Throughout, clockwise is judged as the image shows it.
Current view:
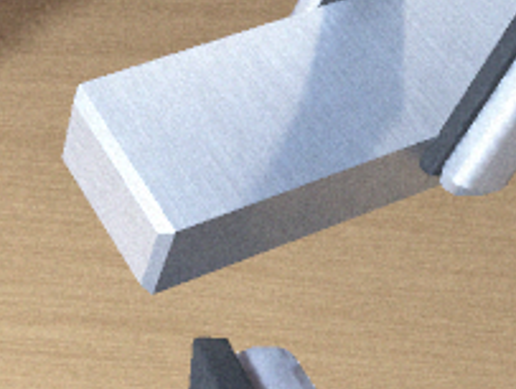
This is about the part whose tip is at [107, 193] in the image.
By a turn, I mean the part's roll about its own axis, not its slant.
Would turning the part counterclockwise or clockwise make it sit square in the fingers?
counterclockwise
